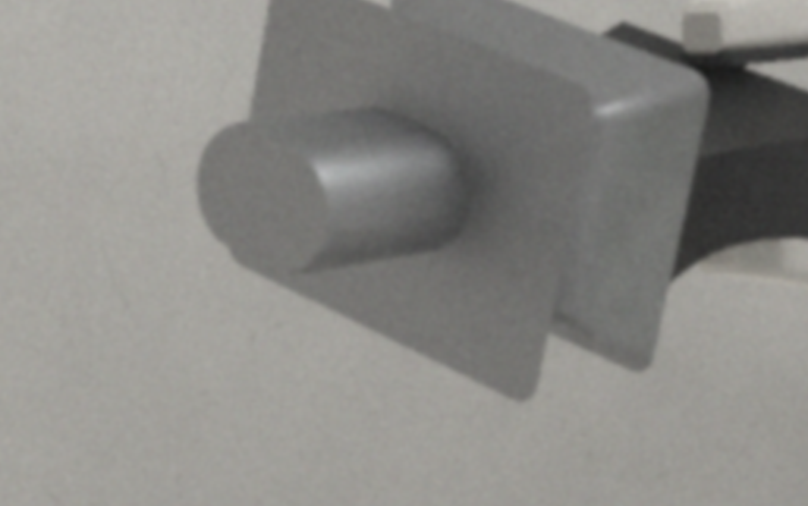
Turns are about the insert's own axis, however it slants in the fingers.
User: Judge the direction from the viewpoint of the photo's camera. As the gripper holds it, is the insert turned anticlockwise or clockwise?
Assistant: Clockwise

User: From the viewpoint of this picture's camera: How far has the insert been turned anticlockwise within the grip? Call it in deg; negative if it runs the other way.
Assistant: -18.6

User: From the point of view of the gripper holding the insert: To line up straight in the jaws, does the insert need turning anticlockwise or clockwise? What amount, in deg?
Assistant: Clockwise, 18.6°

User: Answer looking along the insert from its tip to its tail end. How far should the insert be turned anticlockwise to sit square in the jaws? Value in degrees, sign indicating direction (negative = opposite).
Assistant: 18.6

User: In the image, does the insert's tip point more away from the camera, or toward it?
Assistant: Toward
